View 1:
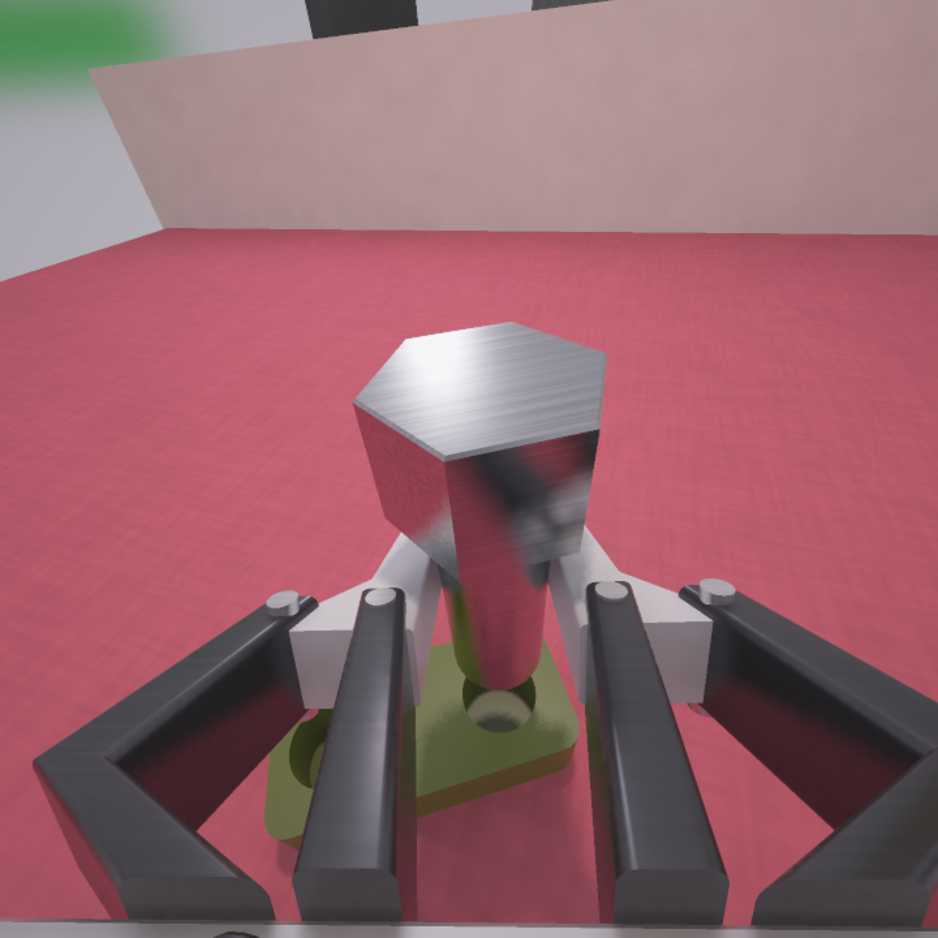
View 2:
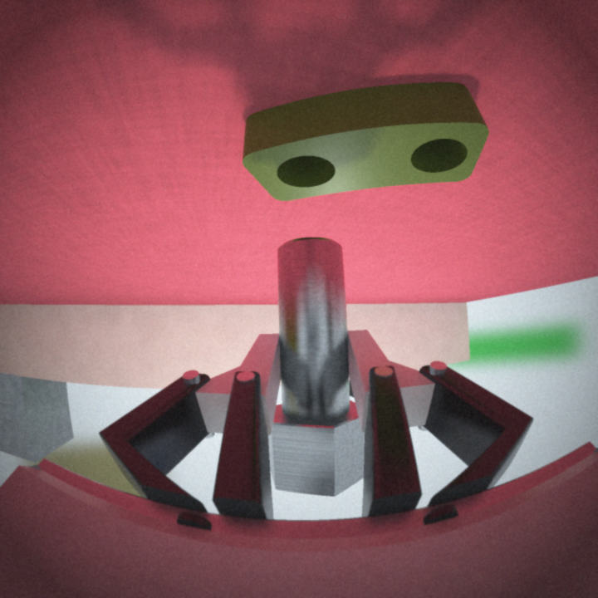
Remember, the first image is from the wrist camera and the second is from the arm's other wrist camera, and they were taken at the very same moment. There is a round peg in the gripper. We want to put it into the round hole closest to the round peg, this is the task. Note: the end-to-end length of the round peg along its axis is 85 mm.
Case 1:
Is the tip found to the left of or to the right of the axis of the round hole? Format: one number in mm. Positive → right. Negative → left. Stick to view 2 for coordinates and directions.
0

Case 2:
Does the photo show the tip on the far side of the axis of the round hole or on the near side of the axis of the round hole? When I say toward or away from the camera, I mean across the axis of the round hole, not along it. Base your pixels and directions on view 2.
near side

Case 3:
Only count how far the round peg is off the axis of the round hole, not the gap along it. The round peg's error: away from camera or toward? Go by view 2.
Toward the camera.
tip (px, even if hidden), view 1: [497, 647]
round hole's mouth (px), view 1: [498, 691]
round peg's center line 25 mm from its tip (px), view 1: [495, 597]
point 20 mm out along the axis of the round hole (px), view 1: [497, 664]
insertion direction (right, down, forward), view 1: [0.06, 0.75, 0.66]
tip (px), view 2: [309, 246]
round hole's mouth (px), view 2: [306, 172]
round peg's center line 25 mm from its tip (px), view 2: [312, 314]
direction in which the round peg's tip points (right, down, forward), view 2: [-0.04, -0.99, 0.13]
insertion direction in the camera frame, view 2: [-0.04, -0.99, 0.13]
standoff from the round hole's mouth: 34 mm
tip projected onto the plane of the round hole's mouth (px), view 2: [305, 171]
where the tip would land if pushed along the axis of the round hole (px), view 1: [499, 696]
